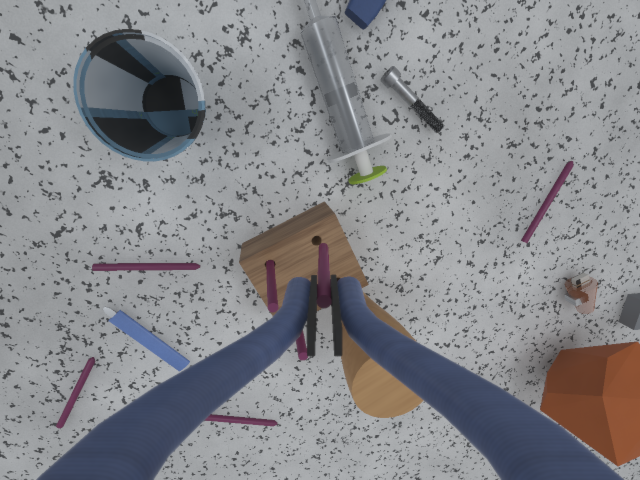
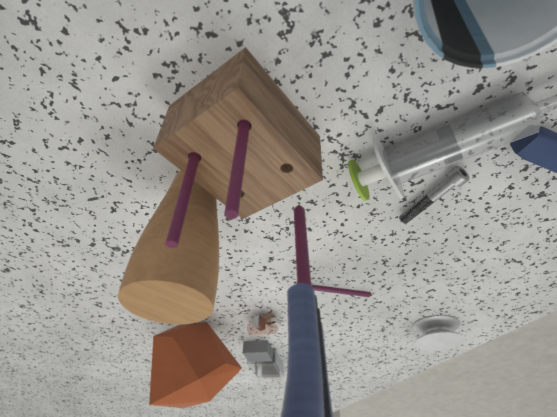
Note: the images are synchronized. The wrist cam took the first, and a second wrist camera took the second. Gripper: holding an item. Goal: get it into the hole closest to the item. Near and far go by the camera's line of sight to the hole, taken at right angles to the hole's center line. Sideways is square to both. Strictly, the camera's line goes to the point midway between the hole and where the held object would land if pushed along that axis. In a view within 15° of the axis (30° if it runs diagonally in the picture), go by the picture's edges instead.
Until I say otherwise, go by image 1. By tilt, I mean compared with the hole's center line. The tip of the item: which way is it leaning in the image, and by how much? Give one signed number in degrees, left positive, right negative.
-7°
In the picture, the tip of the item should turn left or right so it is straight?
left
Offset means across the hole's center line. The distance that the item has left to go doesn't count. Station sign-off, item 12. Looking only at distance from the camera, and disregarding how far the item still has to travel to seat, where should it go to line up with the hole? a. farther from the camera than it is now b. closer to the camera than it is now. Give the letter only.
a
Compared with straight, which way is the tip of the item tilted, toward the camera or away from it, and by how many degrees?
Away from the camera, 8°
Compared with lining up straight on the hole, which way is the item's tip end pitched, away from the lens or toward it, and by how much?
Away from the lens, 8°
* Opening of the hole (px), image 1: (316, 240)
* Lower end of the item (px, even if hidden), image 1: (323, 245)
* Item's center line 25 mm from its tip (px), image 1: (323, 264)
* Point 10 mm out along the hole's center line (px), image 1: (320, 247)
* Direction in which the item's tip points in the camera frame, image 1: [0.02, -0.26, 0.97]
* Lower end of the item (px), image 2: (298, 206)
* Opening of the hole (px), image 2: (286, 168)
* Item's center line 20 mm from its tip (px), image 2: (301, 244)
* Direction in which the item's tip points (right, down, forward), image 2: [0.00, -0.62, 0.78]
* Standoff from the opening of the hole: 21.6 mm
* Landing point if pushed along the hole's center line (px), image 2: (298, 166)
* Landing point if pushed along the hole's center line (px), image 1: (315, 231)
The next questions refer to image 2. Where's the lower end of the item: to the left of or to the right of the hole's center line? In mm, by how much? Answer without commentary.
4.8 mm right
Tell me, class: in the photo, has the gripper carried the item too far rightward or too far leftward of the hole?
It has carried it too far rightward.
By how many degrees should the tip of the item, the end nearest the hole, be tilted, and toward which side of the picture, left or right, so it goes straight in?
2° to the right
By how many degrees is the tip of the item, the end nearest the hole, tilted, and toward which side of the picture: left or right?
2° to the left
